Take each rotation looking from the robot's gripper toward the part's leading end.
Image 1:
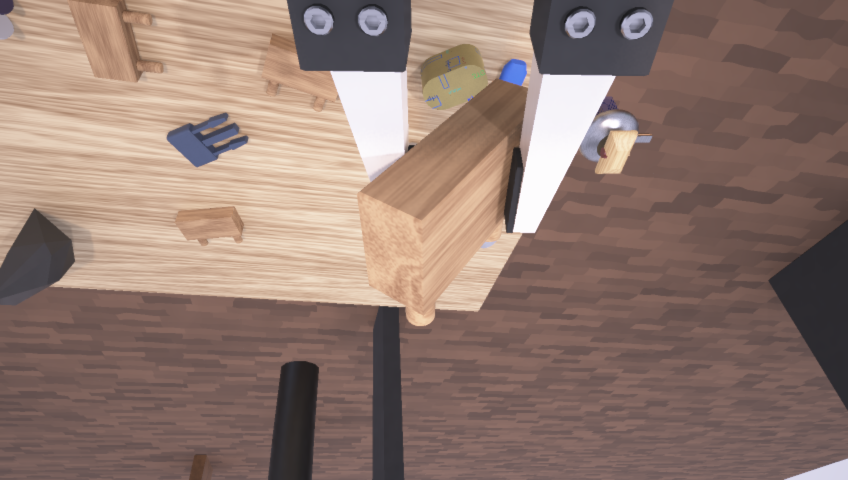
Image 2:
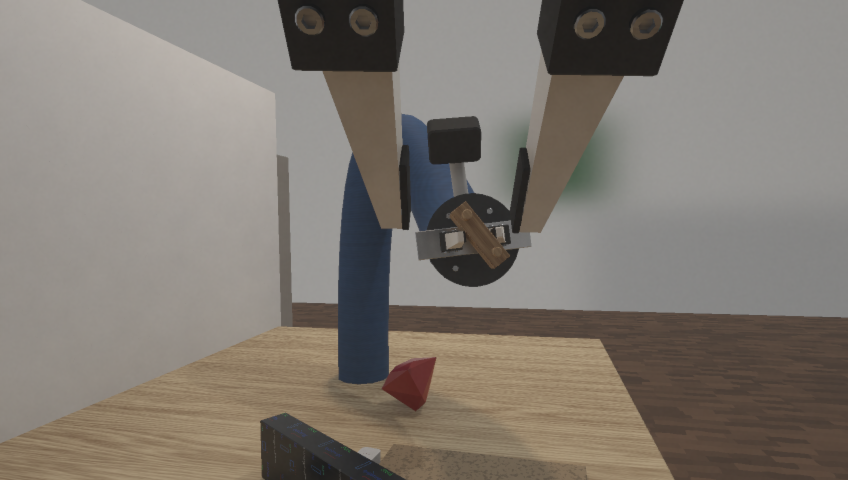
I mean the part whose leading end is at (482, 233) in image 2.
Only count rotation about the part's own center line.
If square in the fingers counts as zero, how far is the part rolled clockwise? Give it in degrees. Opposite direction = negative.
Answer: 32

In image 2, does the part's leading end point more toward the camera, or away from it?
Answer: Toward
